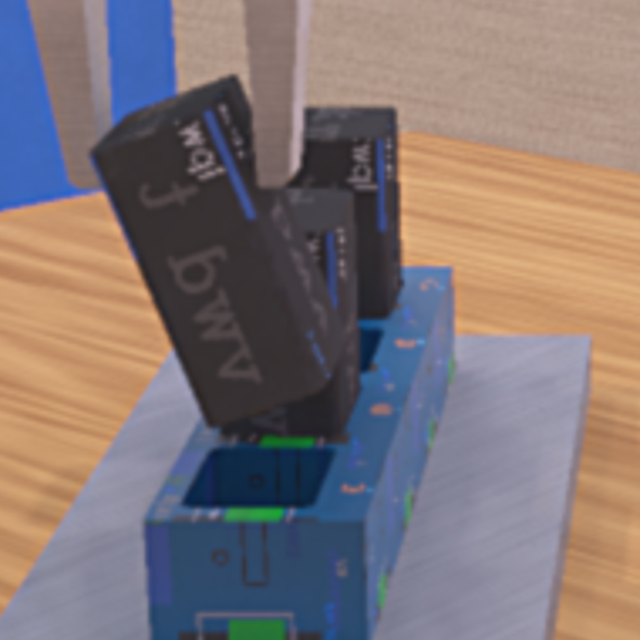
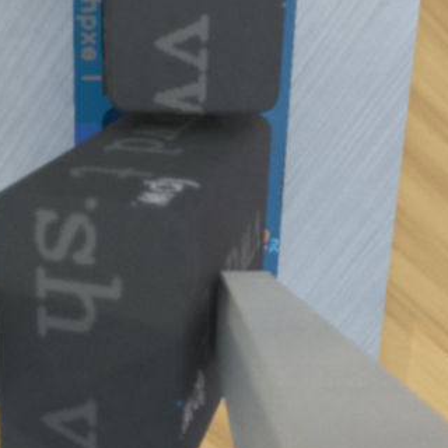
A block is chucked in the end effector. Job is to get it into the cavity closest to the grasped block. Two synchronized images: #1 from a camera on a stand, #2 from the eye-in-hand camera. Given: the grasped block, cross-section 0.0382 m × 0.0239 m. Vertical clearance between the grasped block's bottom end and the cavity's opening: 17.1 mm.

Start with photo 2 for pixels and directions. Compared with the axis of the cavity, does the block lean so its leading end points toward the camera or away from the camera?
Away
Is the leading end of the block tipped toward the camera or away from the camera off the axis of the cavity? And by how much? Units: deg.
Away, 6°
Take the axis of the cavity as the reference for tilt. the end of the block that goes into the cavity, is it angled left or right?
right
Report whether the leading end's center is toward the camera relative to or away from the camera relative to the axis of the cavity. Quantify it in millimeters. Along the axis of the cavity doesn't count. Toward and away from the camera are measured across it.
Toward, 2.1 mm
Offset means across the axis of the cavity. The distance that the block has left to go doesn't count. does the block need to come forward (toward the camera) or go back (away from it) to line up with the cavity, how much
back, 2.1 mm
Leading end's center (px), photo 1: (280, 383)
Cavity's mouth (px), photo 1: (260, 476)
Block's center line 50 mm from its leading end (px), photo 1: (174, 134)
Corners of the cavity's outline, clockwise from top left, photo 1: (210, 446), (338, 446), (313, 509), (177, 508)
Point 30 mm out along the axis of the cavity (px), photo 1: (253, 321)
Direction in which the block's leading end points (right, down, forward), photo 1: [0.35, 0.88, 0.31]
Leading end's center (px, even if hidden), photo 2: (197, 217)
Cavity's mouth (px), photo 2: (166, 206)
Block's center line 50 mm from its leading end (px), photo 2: (96, 339)
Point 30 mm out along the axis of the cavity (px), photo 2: (180, 263)
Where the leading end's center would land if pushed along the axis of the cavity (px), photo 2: (188, 189)
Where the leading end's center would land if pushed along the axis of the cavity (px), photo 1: (284, 471)
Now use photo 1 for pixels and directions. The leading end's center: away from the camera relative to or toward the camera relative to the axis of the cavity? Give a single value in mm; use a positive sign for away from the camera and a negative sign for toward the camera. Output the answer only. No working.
2.8
